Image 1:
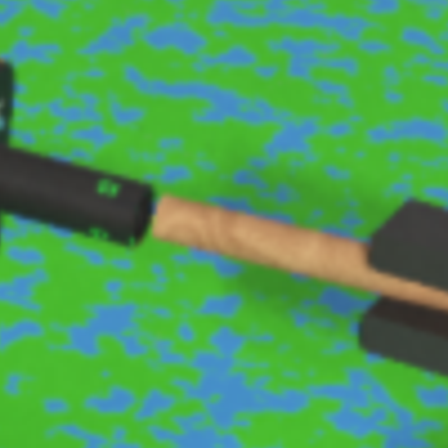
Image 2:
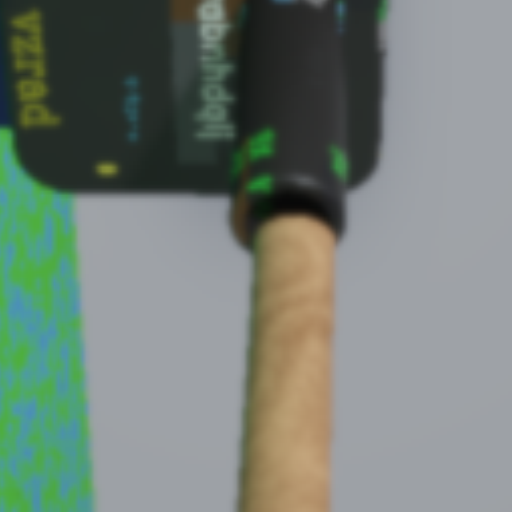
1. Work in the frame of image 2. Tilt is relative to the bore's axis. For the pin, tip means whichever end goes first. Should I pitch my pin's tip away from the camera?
Yes.
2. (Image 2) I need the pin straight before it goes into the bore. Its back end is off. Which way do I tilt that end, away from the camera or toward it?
Toward the camera.
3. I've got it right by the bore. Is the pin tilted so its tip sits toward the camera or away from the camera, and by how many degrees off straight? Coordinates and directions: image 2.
Tip toward the camera, 6°
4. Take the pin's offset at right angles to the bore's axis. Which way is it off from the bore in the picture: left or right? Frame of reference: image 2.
Right
